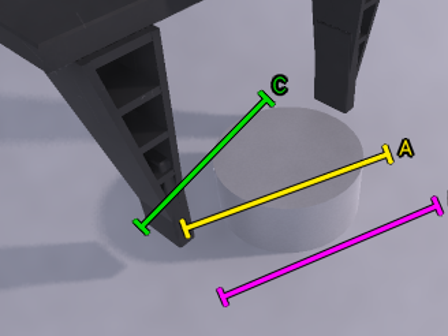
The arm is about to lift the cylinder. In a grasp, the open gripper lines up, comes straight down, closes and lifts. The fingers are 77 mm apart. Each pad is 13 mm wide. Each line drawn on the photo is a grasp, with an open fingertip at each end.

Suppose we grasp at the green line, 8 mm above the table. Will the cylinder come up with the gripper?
No.
